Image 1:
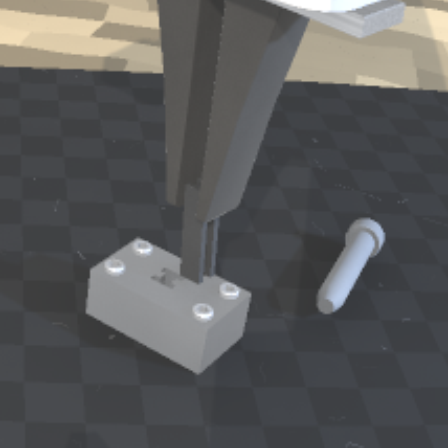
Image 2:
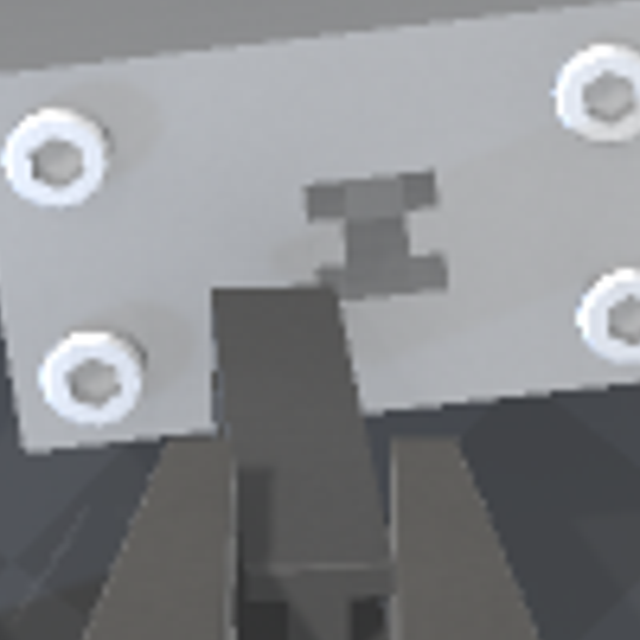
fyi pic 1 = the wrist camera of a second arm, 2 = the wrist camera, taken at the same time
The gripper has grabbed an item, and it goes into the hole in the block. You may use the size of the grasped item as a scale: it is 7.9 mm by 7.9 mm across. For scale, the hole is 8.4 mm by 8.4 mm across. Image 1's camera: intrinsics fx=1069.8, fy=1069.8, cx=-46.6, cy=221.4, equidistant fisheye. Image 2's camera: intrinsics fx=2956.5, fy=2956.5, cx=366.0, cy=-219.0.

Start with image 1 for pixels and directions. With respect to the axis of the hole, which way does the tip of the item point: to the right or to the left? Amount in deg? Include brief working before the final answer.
Tip at (197, 275)
10 mm back along its center line: (199, 248)
If it were straight, that would be at (201, 249)
The difference has a component of 2.6 px to the left
At about 3.15 px/mm, that's 2.6 / 3.15 = 0.8 mm
Its tail end leans asin(0.8 / 10) = 5° that way, so its tip points to the right
Answer: 5 degrees right
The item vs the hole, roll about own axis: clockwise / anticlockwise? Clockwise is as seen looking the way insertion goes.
Clockwise
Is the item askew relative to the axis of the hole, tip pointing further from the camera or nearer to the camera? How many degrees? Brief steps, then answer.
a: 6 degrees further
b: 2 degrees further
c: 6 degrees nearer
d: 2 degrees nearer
Tip at (197, 275)
10 mm back along its center line: (199, 248)
If it were straight, that would be at (201, 249)
The difference has a component of 0.7 px further from the camera
At about 1.72 px/mm, that's 0.7 / 1.72 = 0.4 mm
Its tail end leans asin(0.4 / 10) = 2° that way, so its tip points nearer to the camera
Answer: d
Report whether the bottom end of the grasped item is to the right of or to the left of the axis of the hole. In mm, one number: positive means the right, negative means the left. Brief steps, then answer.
Tip at (197, 275), hole at (168, 278)
Gap along the axis ≈ 1.8 mm
Pushed straight in, it lands at (196, 280)
Its miss has a component of 28.0 px to the right
Scale that way ≈ 3.09 px/mm
Offset = 28.0 / 3.09 = 9.1 mm
Answer: +9.1
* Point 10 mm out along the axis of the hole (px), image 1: (172, 252)
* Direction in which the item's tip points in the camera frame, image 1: [0.05, 0.87, 0.49]
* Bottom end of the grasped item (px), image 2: (272, 342)
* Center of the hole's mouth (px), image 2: (376, 237)
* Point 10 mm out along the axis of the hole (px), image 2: (378, 312)
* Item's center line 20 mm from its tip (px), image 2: (298, 506)
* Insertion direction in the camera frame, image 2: [-0.01, -0.30, 0.95]
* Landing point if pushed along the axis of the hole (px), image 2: (273, 329)
